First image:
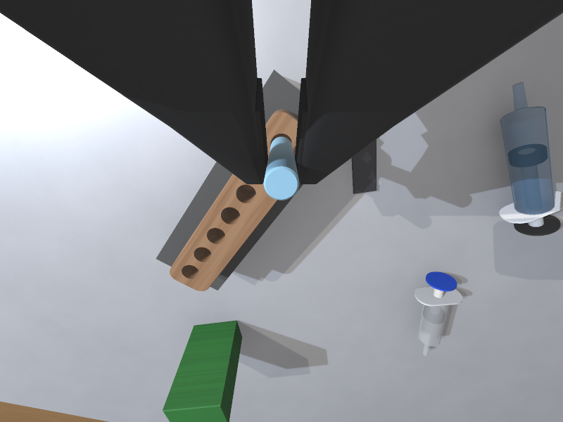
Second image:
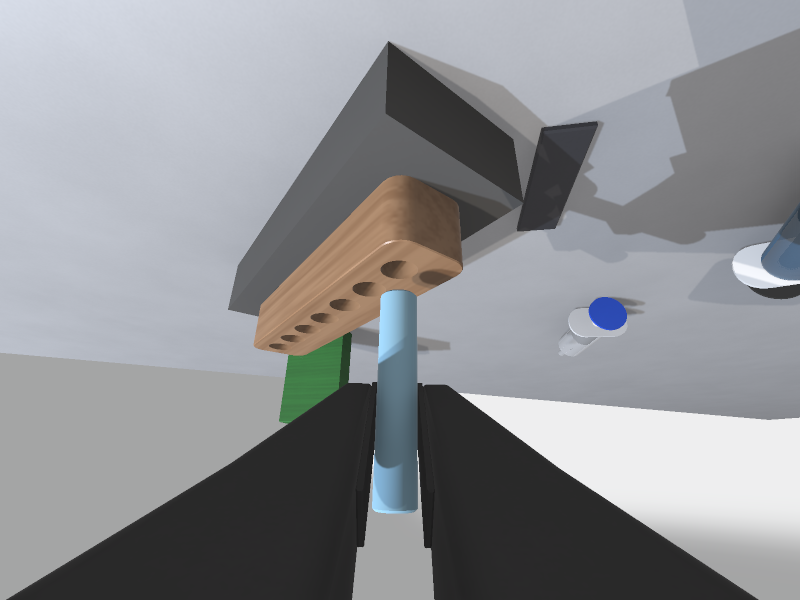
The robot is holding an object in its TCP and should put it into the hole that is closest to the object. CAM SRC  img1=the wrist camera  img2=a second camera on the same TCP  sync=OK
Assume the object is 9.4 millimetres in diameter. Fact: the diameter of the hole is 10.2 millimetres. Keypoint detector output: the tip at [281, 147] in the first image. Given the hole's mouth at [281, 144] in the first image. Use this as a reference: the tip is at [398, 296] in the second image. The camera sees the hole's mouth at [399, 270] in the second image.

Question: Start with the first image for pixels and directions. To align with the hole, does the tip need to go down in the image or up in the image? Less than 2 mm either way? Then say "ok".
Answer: ok
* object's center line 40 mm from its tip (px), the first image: [281, 174]
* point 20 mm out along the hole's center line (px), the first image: [281, 154]
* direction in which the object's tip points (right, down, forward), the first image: [0.00, -0.43, 0.90]
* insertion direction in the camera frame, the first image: [0.00, -0.43, 0.90]
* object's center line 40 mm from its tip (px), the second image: [395, 465]
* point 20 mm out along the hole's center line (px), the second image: [398, 341]
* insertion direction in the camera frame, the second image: [0.01, -0.91, 0.41]
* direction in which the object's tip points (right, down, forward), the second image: [0.02, -0.91, 0.41]
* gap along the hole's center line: 8 mm
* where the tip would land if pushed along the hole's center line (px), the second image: [399, 269]
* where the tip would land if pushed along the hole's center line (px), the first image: [281, 144]

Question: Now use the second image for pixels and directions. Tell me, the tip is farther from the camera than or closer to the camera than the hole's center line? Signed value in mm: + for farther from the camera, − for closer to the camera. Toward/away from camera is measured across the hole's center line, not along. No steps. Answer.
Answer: 0
